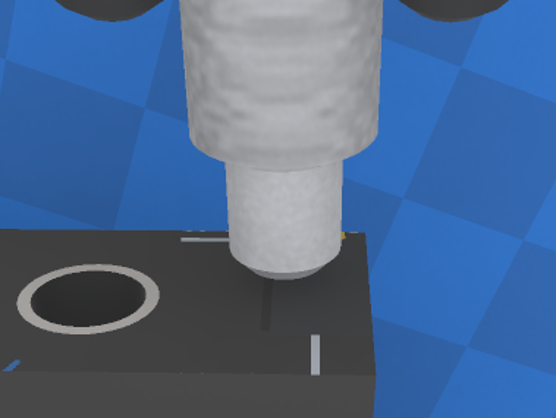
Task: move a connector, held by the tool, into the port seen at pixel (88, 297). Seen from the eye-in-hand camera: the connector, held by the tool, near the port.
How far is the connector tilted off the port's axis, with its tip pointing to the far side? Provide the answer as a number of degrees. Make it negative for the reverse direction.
+1
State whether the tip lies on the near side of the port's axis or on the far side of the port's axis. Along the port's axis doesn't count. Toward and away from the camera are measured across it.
Far side
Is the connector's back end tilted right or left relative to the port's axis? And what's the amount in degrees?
Left, 1°
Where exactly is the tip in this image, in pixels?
[285, 260]
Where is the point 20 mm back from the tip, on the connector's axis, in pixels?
[282, 65]
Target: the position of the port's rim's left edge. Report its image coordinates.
[30, 300]
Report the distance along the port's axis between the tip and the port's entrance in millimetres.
2 mm
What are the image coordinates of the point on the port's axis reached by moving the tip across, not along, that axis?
[86, 281]
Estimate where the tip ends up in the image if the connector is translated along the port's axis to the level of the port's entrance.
[285, 276]
